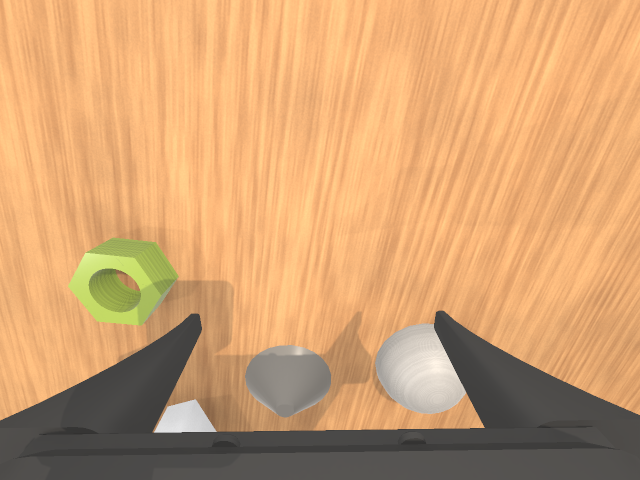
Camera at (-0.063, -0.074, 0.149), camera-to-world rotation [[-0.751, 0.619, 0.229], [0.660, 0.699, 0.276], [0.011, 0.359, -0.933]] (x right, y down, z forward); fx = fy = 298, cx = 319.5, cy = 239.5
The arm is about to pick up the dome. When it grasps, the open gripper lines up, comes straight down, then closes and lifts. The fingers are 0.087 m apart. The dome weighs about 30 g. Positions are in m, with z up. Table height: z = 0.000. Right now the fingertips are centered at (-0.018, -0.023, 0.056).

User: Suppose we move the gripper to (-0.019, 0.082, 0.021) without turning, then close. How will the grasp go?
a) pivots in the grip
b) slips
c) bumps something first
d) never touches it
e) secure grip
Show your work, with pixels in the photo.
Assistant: Open fingertips: (363, 397) and (513, 395)
Their height above the table: 0.021 m
Way in: clear.
The fingers overlap it by 0.008 m from their tips.
They meet a corner or a slope.
That's too steep for friction to hold.
Answer: b

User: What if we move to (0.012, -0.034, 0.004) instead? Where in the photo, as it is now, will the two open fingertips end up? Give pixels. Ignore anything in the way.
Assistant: (183, 281) and (342, 279)

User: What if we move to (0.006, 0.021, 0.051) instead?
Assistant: (245, 407) and (439, 404)

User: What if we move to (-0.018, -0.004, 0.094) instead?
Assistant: (203, 453) and (523, 448)
